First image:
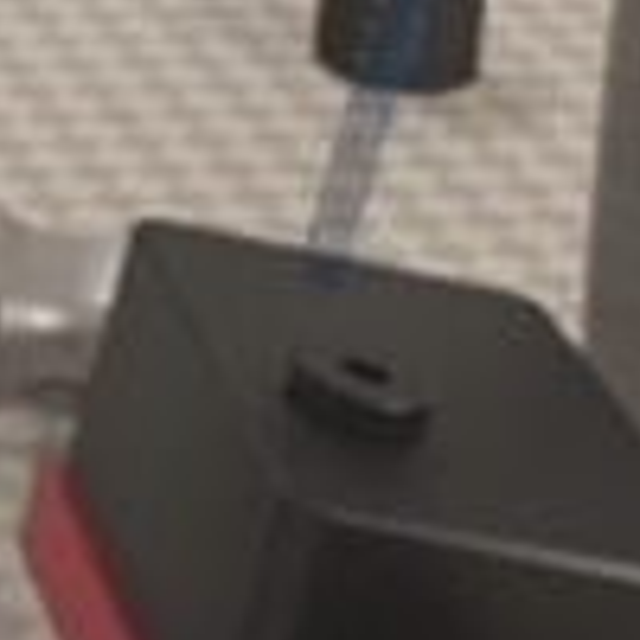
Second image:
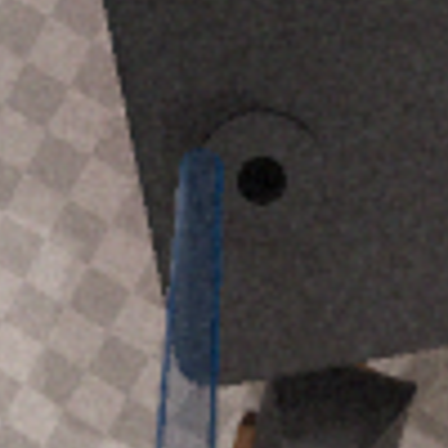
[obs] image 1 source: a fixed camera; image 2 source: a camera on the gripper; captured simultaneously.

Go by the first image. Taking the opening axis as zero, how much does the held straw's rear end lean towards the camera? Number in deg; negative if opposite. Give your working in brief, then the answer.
If it were straight, the held straw would be seen about 71° from end-on
It's seen about 62° from end-on
Its rear end leans 71 - 62 = 9° nearer to the camera, so its tip points further from the camera
Answer: 9
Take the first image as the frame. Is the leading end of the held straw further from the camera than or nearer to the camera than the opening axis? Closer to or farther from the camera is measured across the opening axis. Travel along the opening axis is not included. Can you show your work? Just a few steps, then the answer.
Tip at (318, 278), opening at (365, 371)
Gap along the axis ≈ 8.5 mm
Pushed straight in, it lands at (300, 342)
Its miss has a component of 5.1 px further from the camera
Scale that way ≈ 2.87 px/mm
Offset = 5.1 / 2.87 = 1.8 mm
Answer: Further
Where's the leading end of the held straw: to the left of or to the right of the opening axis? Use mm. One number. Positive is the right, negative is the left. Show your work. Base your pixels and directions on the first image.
Tip at (318, 278), opening at (365, 371)
Gap along the axis ≈ 8.5 mm
Pushed straight in, it lands at (300, 342)
Its miss has a component of 70.2 px to the left
Scale that way ≈ 8.47 px/mm
Offset = 70.2 / 8.47 = 8.3 mm
Answer: -8.3
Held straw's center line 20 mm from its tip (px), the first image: (361, 135)
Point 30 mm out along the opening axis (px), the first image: (431, 140)
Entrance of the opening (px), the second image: (261, 180)
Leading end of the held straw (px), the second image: (201, 167)
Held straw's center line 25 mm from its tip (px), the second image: (197, 246)
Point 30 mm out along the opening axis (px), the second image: (269, 234)
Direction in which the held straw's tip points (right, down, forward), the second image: [0.06, -0.43, 0.90]
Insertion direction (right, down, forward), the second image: [0.04, -0.28, 0.96]
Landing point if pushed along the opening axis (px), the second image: (201, 155)
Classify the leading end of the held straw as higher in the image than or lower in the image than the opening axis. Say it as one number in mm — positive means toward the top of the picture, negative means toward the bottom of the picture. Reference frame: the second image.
3.3
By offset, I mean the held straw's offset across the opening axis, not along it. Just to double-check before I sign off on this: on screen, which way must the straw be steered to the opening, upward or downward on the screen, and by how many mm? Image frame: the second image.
Downward, 3.3 mm
